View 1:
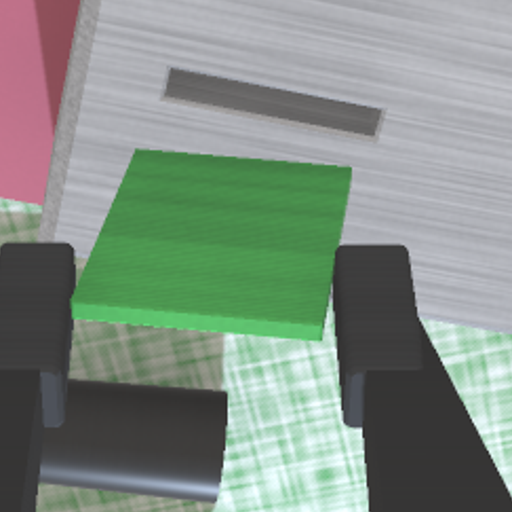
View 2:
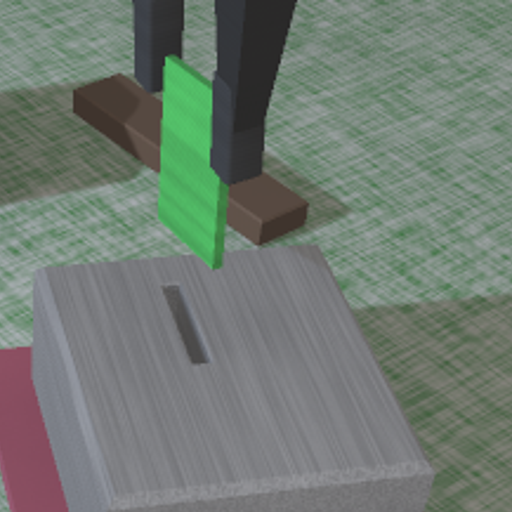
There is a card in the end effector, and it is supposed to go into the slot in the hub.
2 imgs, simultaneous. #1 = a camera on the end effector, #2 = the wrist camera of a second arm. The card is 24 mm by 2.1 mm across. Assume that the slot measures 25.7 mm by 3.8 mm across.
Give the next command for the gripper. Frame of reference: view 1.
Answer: Tilt the card's rear end 9 deg right and 2 deg away from the camera, pivoting on its leading end. Roll it 12 deg clockwise, as seen from its rear end. Shift the card 4 mm right and 1 mm away from the camera. Then slide it straight in.
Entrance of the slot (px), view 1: (273, 104)
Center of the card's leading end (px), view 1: (243, 165)
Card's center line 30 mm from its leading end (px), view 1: (198, 310)
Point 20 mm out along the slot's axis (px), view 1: (279, 190)
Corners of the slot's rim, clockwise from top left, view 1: (170, 69), (382, 111), (374, 138), (164, 97)
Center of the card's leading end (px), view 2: (189, 243)
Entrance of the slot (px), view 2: (186, 321)
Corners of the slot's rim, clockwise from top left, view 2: (162, 284), (179, 282), (211, 361), (192, 362)
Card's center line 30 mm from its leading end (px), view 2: (198, 88)
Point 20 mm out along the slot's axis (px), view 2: (196, 236)
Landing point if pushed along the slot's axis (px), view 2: (181, 310)
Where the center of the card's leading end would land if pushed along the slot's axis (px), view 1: (241, 98)
